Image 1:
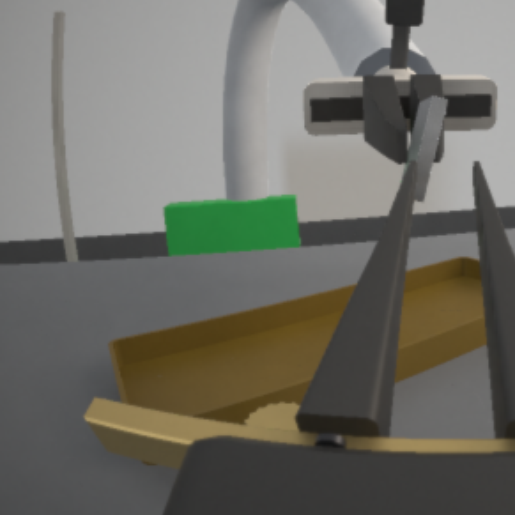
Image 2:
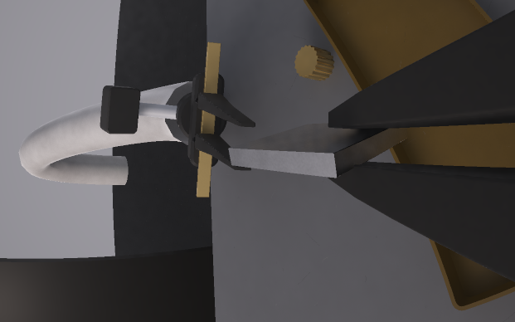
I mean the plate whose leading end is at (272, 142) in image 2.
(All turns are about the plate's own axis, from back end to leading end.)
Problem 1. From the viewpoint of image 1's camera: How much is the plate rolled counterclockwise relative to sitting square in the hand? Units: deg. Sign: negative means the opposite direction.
-15.0

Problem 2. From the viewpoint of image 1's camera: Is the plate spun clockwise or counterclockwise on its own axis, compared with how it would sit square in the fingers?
Clockwise
